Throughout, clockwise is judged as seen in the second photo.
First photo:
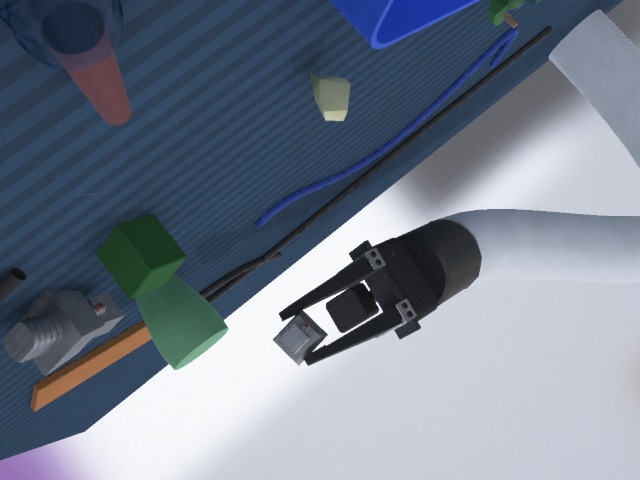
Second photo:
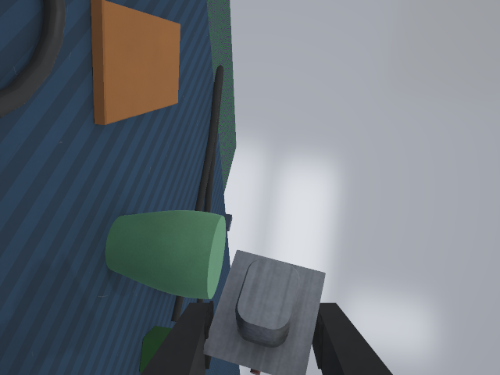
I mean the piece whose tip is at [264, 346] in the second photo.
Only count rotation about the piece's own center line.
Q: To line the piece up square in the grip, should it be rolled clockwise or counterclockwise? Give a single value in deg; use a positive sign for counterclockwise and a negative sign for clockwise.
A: 16.0
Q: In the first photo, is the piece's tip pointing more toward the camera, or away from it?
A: toward
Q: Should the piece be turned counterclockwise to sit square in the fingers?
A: yes
